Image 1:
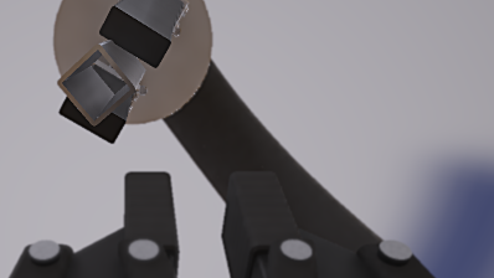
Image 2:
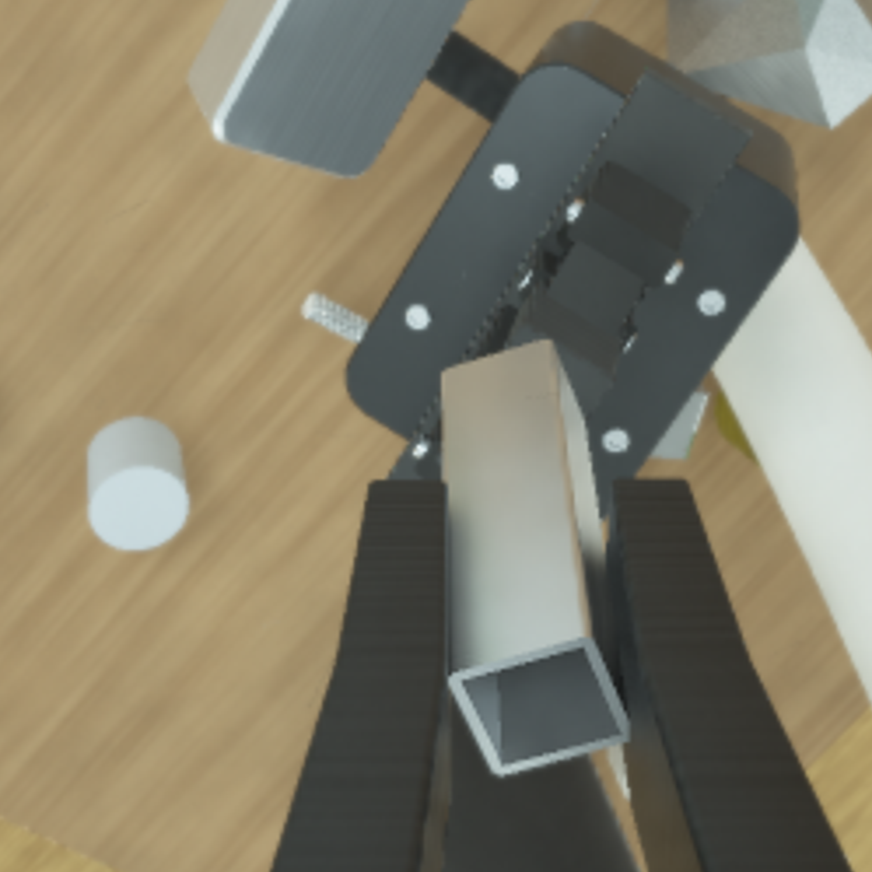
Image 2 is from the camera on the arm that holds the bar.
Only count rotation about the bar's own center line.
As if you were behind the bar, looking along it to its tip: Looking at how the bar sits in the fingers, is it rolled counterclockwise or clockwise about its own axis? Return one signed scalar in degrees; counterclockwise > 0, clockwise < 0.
+20
